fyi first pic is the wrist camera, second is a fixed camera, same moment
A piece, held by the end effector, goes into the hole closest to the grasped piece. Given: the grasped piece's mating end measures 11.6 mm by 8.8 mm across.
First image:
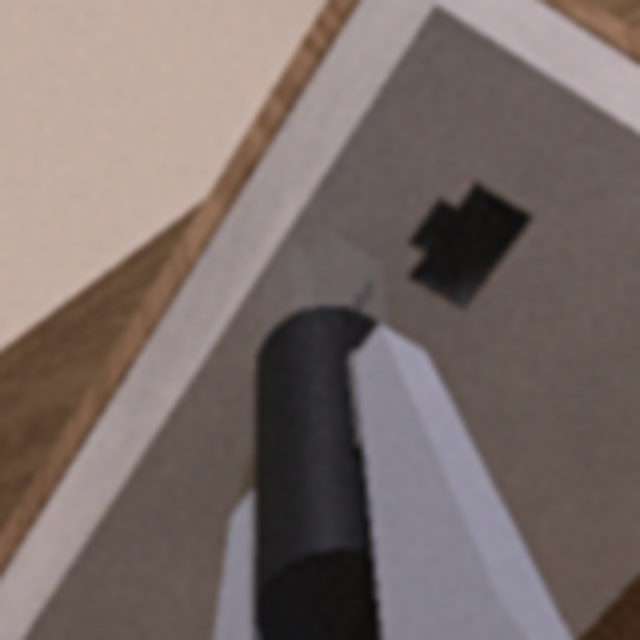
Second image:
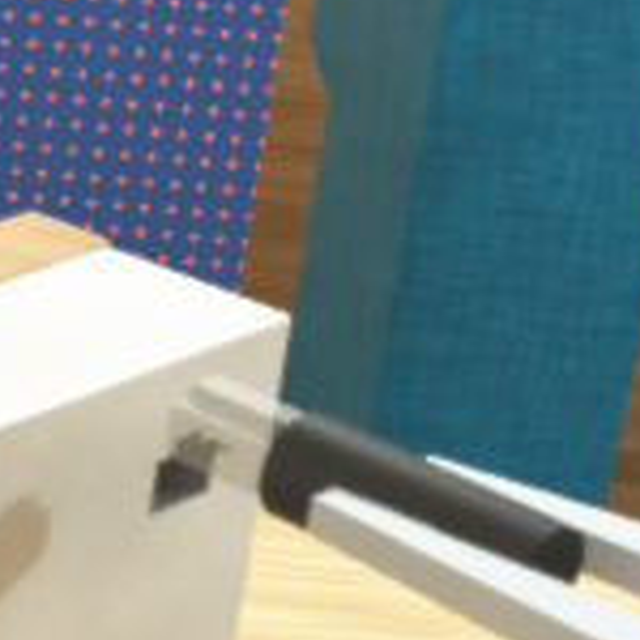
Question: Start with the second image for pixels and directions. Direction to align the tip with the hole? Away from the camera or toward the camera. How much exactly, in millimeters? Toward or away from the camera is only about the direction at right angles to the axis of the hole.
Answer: 14.0 mm away

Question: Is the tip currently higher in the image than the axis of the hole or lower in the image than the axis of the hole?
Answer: higher

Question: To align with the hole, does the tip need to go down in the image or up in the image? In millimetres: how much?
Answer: 7.2 mm down

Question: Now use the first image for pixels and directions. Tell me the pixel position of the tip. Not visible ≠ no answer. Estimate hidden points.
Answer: (322, 288)

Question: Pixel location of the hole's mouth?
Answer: (469, 247)

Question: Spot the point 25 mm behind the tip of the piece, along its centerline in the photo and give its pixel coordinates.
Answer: (330, 424)

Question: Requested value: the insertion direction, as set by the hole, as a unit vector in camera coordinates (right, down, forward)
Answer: [0.01, -0.59, 0.80]

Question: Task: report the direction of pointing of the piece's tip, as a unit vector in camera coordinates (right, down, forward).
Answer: [0.01, -0.63, 0.78]

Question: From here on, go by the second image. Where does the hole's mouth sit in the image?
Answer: (182, 476)

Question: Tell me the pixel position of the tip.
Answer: (196, 419)

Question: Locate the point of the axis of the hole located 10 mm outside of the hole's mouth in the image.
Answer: (246, 502)

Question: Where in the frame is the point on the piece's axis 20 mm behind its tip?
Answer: (325, 477)

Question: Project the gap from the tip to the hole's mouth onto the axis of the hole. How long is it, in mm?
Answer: 6.7 mm

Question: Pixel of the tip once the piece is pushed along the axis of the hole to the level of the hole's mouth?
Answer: (152, 401)

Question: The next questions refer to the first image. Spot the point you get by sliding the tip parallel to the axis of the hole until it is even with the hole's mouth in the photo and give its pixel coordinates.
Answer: (320, 260)
